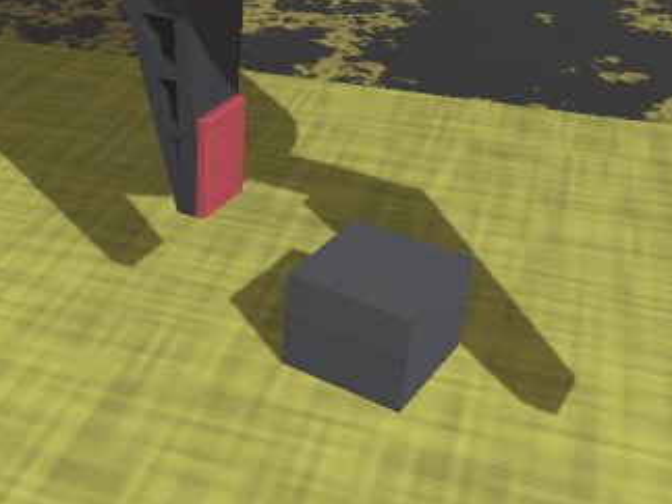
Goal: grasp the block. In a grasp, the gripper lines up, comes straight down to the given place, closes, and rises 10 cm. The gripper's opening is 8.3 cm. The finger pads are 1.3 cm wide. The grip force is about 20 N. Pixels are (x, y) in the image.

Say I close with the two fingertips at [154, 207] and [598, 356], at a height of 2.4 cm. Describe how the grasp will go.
The fingers miss it, and close on air.
